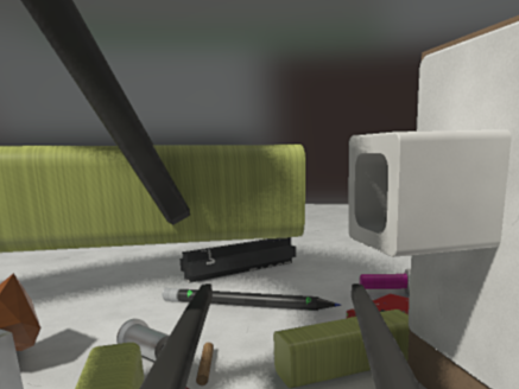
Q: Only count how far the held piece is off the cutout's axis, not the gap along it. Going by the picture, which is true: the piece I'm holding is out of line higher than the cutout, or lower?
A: higher
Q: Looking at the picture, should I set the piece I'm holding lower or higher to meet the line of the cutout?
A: lower
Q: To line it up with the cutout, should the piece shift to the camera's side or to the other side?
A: the other side
